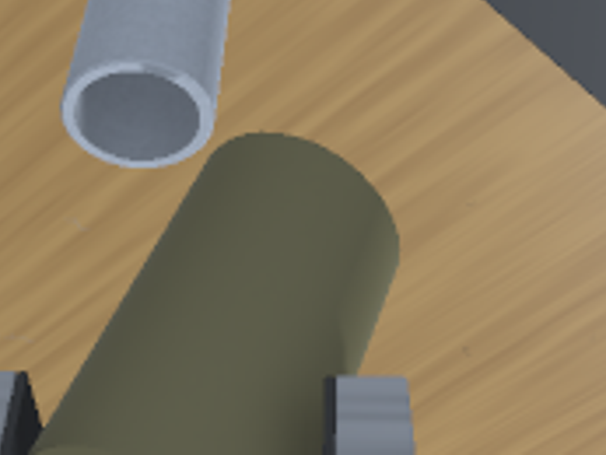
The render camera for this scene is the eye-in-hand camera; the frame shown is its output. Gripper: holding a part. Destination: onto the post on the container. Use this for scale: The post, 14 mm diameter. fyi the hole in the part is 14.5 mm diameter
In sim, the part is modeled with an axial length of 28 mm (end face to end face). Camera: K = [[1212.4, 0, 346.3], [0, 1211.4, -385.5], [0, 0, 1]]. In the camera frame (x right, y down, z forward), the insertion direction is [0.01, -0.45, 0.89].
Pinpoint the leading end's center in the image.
x=298, y=218

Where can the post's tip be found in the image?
x=137, y=117

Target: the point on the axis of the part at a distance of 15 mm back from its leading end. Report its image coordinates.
x=220, y=378

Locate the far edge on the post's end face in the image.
x=132, y=169

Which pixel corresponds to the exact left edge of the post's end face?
x=59, y=109

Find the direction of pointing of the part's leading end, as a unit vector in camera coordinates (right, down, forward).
[0.34, -0.33, 0.88]

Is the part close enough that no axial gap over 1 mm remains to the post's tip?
no

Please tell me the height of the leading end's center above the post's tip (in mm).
10.1

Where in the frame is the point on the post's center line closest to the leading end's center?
x=117, y=217

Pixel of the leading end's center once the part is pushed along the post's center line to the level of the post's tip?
x=303, y=118

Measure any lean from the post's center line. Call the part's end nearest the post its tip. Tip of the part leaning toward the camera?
No

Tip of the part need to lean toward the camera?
Yes

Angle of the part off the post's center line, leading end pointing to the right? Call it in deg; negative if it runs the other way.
20

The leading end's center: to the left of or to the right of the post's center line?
right

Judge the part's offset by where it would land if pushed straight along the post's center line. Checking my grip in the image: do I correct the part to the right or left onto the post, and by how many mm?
Left, 14.9 mm
